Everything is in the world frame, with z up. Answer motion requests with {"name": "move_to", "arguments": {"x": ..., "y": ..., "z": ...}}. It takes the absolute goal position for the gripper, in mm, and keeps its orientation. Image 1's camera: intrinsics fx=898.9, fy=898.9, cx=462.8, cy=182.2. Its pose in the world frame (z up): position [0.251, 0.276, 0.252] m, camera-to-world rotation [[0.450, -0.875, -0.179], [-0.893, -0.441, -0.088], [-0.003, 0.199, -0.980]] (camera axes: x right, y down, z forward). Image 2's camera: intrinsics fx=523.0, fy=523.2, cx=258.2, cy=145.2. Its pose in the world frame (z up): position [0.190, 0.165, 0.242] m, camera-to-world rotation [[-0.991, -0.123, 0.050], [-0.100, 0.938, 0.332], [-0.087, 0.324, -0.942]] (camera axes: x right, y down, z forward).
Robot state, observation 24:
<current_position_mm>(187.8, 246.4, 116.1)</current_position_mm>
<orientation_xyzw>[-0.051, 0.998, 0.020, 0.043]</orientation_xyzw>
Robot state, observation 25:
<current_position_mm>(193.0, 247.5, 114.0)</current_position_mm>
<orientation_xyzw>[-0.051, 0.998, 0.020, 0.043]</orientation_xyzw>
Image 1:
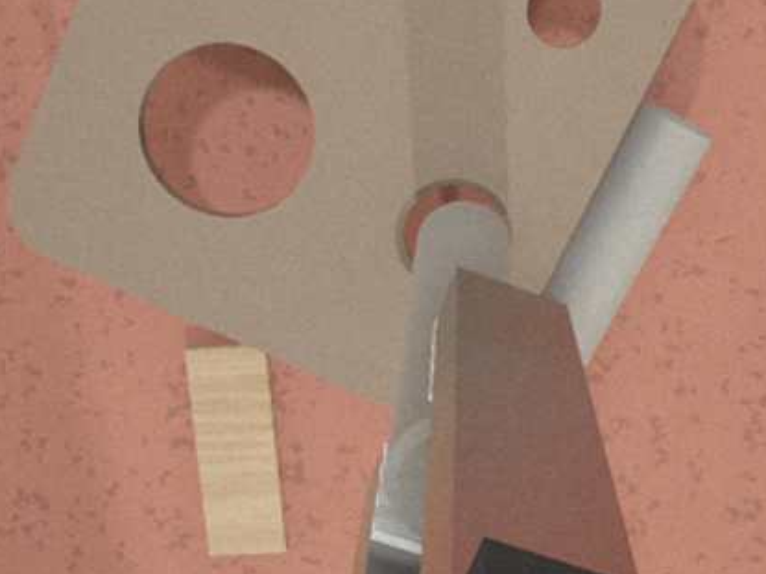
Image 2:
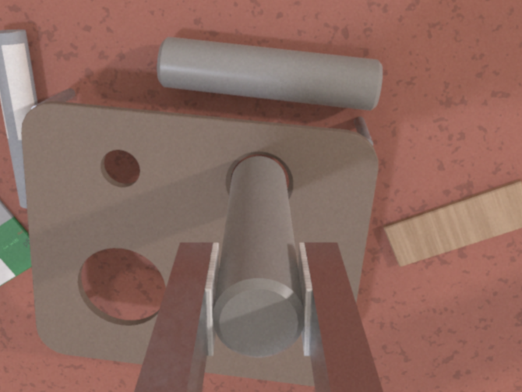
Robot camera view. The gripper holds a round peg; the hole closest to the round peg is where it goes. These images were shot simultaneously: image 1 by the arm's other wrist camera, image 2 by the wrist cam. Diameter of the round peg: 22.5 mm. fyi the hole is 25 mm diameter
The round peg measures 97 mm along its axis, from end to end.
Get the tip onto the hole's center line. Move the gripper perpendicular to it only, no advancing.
{"name": "move_to", "arguments": {"x": 192.7, "y": 250.0, "z": 114.0}}
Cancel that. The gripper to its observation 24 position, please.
{"name": "move_to", "arguments": {"x": 187.8, "y": 246.4, "z": 116.1}}
